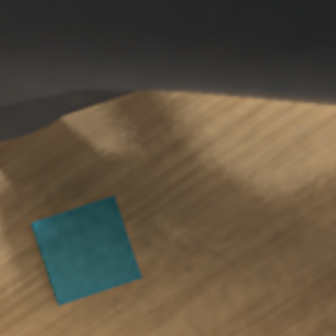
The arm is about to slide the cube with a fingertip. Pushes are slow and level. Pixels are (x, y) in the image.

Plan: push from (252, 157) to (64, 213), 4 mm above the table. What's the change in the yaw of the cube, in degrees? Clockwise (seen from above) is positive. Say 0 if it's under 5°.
-50
